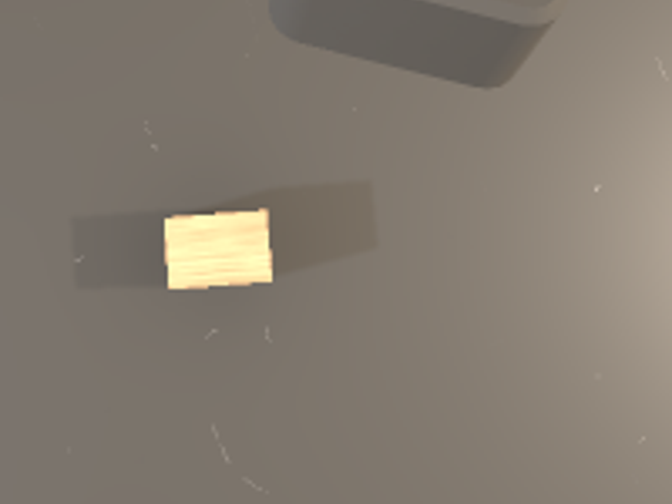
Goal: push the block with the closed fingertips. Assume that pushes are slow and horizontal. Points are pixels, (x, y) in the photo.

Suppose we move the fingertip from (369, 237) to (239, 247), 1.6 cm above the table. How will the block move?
It slides along with almost no turn.

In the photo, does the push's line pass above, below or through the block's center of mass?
Through it

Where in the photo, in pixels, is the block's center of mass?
(217, 249)
